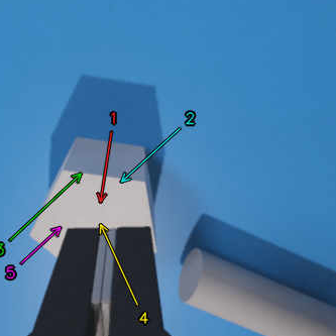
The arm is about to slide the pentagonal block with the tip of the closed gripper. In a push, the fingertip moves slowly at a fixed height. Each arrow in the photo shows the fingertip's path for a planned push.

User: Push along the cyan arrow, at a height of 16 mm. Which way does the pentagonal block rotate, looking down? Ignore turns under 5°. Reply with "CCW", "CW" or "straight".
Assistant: straight
